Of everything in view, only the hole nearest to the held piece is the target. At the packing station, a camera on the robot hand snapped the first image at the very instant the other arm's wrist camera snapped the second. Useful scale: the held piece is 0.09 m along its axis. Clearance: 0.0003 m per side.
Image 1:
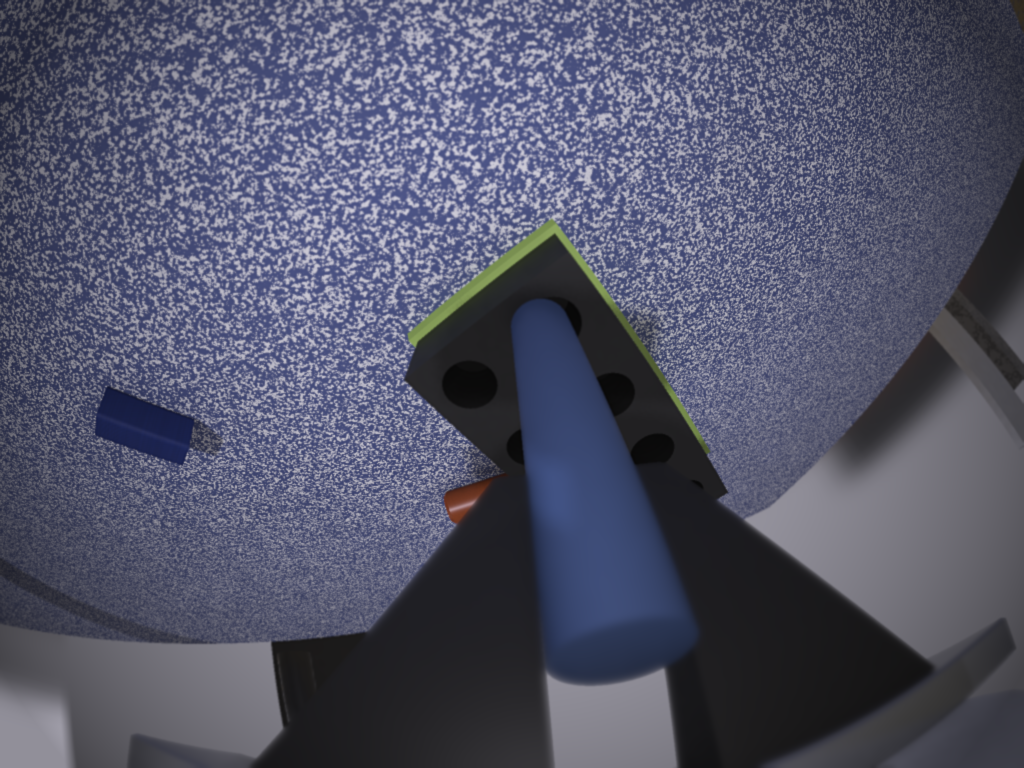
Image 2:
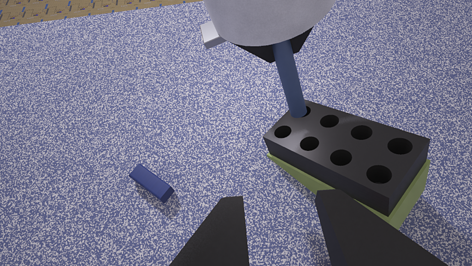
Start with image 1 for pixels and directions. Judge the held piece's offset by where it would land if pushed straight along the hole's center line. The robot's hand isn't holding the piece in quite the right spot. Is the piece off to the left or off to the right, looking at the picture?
It's off to the left.
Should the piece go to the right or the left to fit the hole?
It should go to the right.
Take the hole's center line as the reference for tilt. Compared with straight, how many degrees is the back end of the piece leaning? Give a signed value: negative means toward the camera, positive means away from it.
-2°
